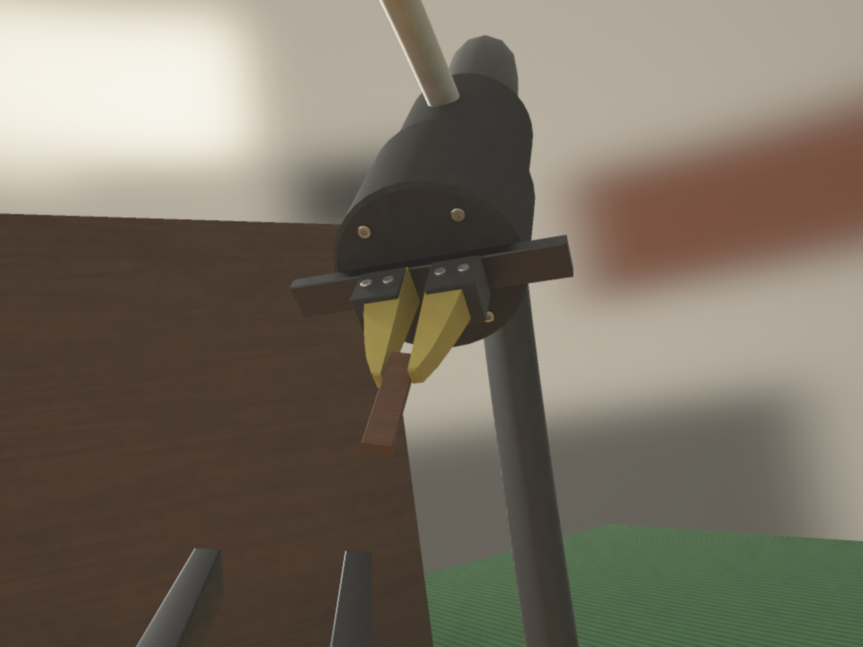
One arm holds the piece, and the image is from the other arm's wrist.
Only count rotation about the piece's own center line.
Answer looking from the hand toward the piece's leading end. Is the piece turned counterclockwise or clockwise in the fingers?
counterclockwise
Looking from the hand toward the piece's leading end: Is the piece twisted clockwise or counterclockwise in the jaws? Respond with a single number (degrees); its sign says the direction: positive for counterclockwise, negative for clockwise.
16
